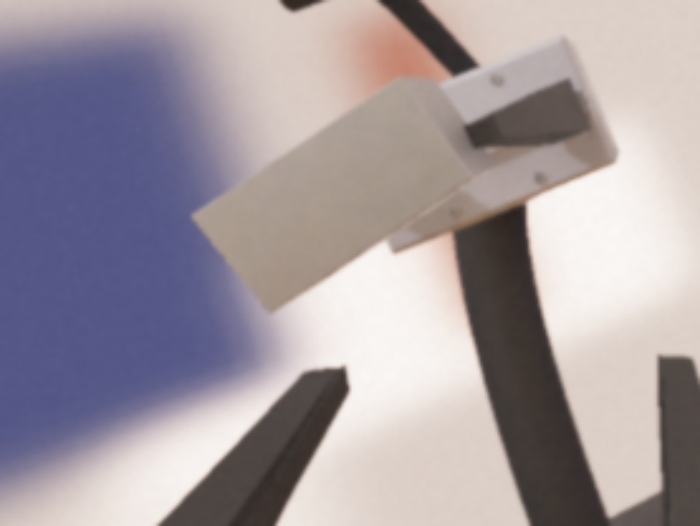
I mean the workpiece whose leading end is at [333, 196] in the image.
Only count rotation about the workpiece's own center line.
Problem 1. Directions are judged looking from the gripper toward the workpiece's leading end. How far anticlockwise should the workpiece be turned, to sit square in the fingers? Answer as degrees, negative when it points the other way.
11.5
